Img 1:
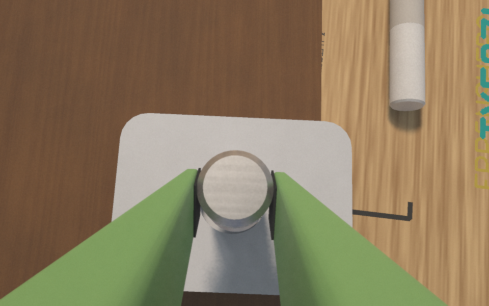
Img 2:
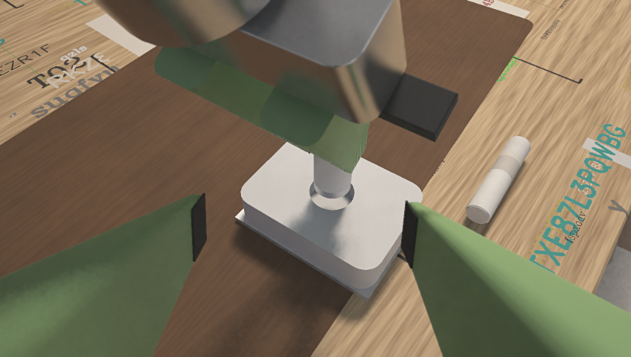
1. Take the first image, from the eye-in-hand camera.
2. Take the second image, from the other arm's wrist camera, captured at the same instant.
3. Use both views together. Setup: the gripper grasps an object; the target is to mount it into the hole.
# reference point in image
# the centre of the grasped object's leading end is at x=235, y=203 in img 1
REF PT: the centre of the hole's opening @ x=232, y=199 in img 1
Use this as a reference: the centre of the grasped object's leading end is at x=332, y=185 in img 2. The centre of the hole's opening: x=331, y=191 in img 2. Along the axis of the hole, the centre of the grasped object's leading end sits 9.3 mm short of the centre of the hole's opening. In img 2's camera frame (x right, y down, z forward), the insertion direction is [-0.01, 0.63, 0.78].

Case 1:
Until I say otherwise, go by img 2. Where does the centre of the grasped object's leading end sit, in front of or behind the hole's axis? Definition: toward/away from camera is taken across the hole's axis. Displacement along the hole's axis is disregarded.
in front
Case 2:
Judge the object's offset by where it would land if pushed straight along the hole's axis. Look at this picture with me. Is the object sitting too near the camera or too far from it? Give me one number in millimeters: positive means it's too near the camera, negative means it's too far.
+2.8 mm
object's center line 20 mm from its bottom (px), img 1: x=235, y=197
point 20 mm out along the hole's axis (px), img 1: x=232, y=193
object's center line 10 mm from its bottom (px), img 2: x=332, y=175
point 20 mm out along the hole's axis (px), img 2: x=333, y=170
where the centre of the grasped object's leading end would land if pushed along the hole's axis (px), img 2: x=331, y=195
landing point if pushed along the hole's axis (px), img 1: x=235, y=205
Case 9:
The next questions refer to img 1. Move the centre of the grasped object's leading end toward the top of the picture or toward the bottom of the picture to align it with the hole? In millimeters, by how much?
2.6 mm up
